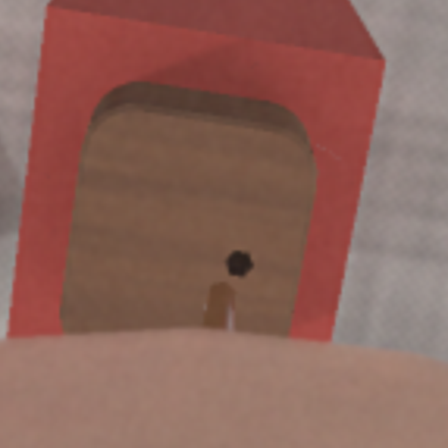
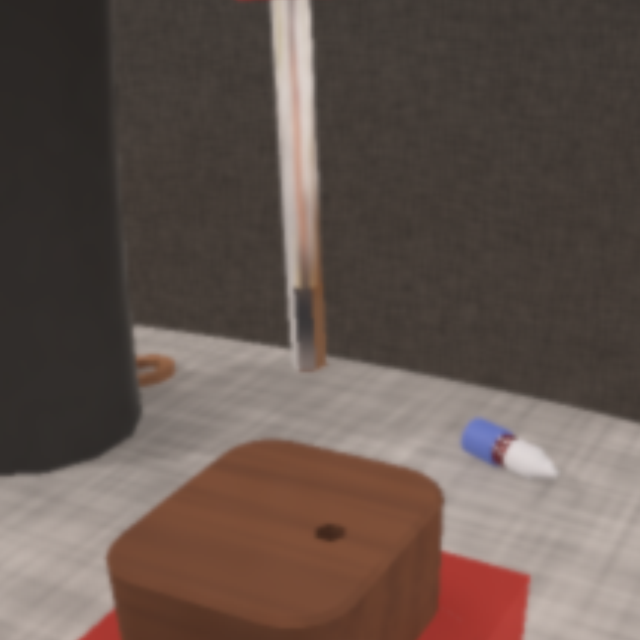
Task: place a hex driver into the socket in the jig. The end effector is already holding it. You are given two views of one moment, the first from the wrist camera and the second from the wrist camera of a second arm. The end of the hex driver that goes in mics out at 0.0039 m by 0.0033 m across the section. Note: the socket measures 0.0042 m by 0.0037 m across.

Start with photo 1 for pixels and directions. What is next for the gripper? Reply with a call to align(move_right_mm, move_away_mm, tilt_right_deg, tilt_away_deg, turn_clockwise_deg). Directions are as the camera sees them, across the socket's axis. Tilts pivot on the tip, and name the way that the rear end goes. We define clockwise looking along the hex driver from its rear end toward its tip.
align(2.6, 1.9, 2, 1, 22)
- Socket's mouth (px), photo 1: (239, 263)
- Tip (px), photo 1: (221, 294)
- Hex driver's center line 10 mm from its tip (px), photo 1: (219, 318)
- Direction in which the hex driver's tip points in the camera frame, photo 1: [0.03, -0.35, 0.94]
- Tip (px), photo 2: (309, 367)
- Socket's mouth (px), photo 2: (330, 532)
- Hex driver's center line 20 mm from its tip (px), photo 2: (300, 193)
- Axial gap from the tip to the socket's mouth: 20.4 mm
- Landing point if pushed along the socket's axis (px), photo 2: (315, 521)
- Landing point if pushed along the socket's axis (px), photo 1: (220, 251)
